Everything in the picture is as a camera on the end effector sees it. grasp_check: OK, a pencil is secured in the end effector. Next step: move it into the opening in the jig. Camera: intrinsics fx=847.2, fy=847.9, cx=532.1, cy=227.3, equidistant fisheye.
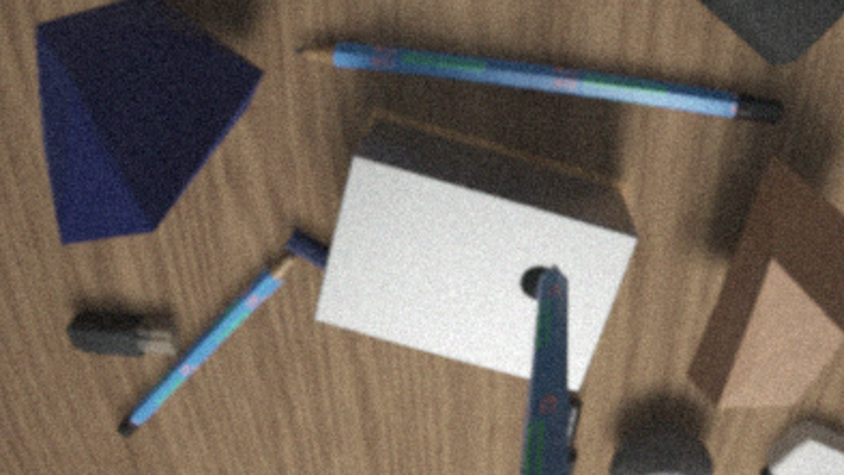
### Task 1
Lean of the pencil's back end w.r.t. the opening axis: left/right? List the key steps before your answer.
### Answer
Leading end at (554, 264)
50 mm back along its center line: (550, 345)
If it were straight, that would be at (565, 362)
The difference has a component of 13.5 px left
At about 4.92 px/mm, that's 13.5 / 4.92 = 2.7 mm
Its back end leans asin(2.7 / 50) = 3° that way, so its leading end points right
=> left

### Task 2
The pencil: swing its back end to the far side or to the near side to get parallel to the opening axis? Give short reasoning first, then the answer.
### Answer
If it were straight, the pencil would be seen about 24° from end-on
It's seen about 19° from end-on
Its back end leans 24 - 19 = 5° to the near side, so its leading end points to the far side
=> far side

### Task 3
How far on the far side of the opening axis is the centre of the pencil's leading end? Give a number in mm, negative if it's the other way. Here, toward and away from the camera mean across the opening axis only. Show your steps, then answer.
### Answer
Leading end at (554, 264), opening at (539, 282)
Gap along the axis ≈ 11.9 mm
Pushed straight in, it lands at (552, 246)
Its miss has a component of 35.0 px to the near side
Scale that way ≈ 3.35 px/mm
Offset = 35.0 / 3.35 = 10.4 mm
=> -10.4
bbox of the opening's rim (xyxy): [521, 266, 556, 298]
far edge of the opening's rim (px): (540, 298)
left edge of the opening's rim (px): (521, 284)
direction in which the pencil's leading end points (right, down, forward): [0.04, -0.29, 0.96]
